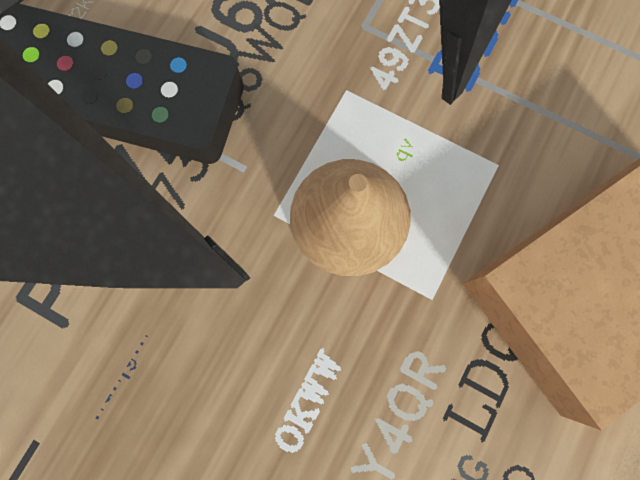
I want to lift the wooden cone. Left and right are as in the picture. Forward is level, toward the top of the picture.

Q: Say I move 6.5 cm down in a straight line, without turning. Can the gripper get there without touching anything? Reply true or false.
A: false
